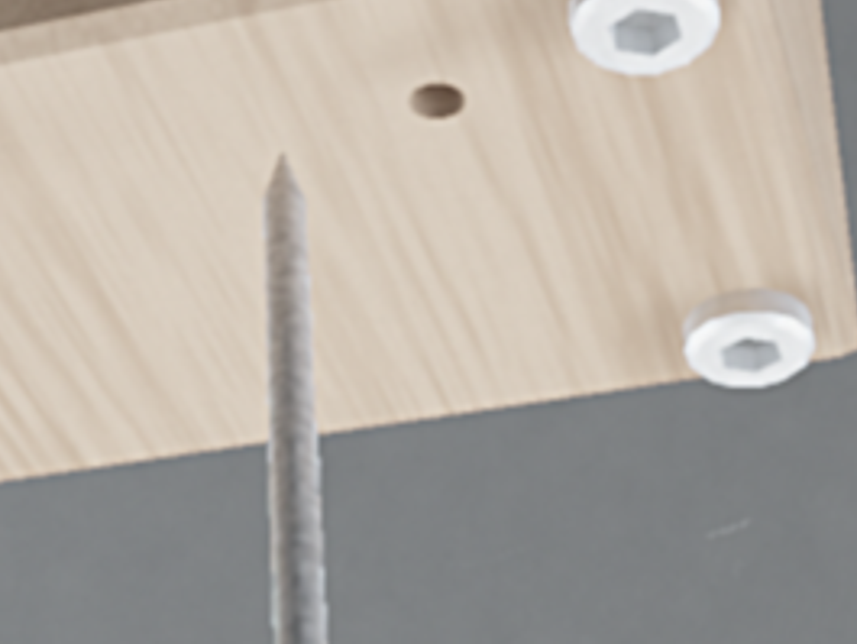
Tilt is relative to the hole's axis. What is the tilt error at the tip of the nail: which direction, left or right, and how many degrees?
Left, 3°
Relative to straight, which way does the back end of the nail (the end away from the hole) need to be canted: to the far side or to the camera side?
Far side
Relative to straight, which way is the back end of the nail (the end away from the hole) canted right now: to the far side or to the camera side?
Camera side
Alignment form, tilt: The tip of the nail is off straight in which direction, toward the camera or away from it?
The tip is off straight by 7° away from the camera.
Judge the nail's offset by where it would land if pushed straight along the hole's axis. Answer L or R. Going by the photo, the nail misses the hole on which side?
L
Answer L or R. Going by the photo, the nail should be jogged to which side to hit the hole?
R
